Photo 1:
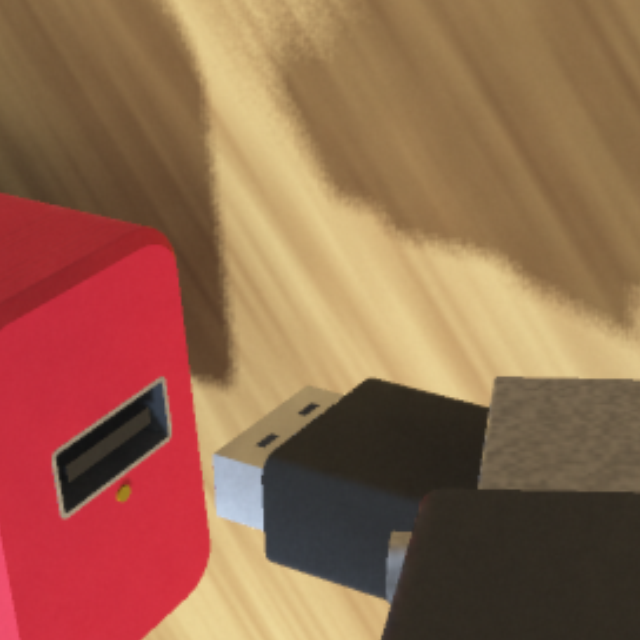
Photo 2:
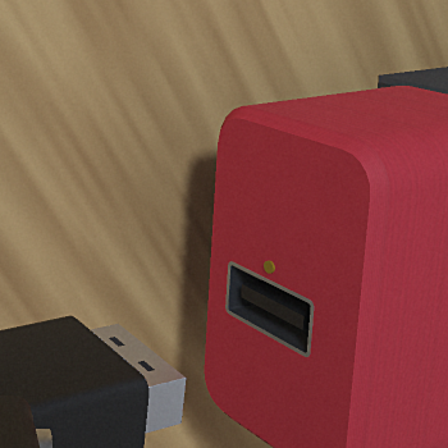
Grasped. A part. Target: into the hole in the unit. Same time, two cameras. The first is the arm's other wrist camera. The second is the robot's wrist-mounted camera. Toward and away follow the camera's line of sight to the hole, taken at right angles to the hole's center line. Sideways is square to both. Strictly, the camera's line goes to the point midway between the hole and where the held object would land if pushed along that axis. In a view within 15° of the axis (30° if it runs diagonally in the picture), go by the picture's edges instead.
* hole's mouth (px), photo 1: (115, 445)
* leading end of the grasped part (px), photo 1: (262, 447)
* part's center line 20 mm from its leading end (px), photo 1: (415, 491)
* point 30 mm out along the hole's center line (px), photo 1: (319, 510)
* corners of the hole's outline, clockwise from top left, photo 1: (54, 455), (161, 380), (168, 435), (64, 514)
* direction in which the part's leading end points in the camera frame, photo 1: [-0.91, -0.14, 0.39]
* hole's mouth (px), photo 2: (267, 307)
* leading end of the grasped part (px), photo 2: (149, 371)
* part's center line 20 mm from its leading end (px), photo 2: (34, 399)
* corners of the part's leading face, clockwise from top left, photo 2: (119, 322), (187, 377), (182, 423), (115, 365)
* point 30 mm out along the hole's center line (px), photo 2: (110, 344)
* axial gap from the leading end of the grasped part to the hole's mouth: 22.5 mm
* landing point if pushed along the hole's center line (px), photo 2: (263, 341)
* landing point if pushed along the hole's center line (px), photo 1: (110, 400)
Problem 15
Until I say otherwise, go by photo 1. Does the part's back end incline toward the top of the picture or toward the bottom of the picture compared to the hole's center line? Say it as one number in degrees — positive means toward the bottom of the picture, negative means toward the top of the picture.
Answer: -0.4
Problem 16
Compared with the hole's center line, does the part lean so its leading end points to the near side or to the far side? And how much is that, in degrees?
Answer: near side, 0.7°
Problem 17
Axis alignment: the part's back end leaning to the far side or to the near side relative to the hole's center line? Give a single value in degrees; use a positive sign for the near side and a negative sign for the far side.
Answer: -0.7
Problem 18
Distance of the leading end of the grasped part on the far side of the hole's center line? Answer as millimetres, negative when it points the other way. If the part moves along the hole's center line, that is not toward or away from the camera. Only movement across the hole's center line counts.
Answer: -3.9
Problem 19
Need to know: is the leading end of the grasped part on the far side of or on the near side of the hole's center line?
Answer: near side
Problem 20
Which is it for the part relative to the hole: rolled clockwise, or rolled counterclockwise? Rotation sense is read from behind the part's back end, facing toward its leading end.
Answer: clockwise
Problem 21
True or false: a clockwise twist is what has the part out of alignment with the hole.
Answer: True
